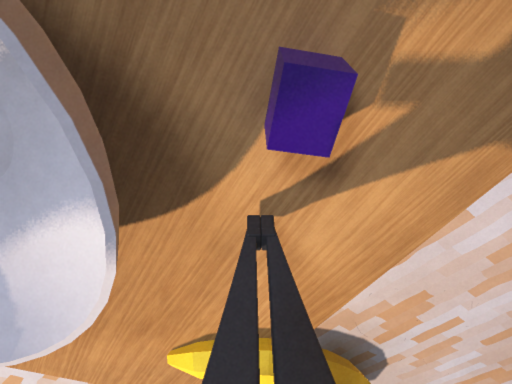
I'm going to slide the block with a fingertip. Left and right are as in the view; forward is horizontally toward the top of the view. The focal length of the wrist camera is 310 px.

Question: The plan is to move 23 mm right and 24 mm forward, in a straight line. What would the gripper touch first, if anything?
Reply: Nothing

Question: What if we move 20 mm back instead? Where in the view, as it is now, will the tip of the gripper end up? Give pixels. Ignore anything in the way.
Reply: [260, 250]

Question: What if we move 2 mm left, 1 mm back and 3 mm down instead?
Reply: [255, 219]

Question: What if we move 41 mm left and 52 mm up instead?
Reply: [153, 320]
